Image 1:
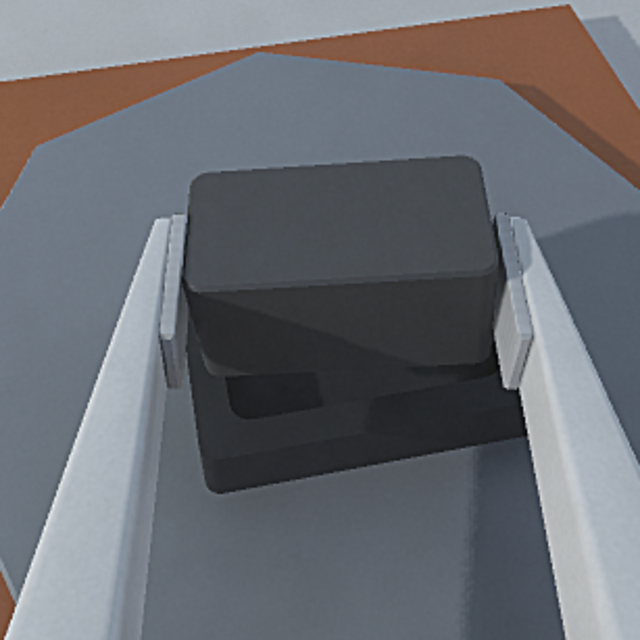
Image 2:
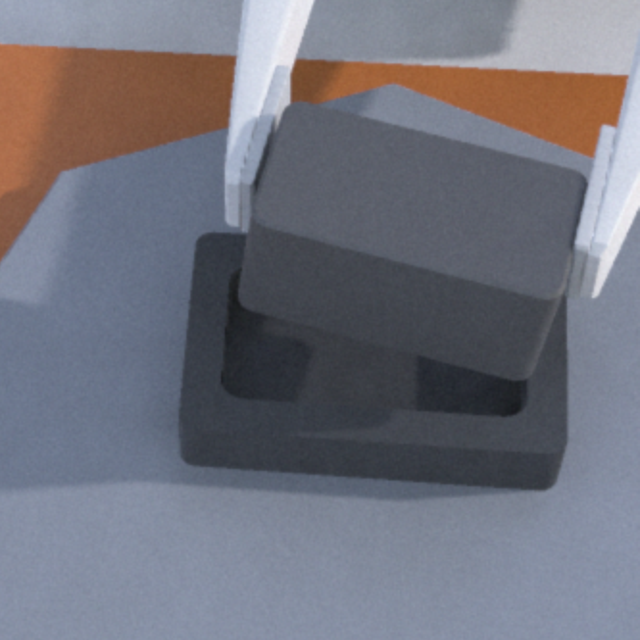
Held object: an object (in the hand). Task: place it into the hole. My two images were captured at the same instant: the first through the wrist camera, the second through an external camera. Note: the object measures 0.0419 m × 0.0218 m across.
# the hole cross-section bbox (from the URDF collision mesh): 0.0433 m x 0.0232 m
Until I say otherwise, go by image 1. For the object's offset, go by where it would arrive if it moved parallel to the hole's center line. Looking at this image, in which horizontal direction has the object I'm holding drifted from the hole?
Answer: To the left.
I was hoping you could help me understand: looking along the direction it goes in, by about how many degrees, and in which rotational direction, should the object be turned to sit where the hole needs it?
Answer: 11° counterclockwise
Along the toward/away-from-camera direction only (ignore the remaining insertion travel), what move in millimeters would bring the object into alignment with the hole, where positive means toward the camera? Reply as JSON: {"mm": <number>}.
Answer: {"mm": -3}
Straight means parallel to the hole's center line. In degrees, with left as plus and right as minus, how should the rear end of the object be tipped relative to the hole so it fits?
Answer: -4°
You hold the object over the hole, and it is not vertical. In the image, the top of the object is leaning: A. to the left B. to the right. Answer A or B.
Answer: A
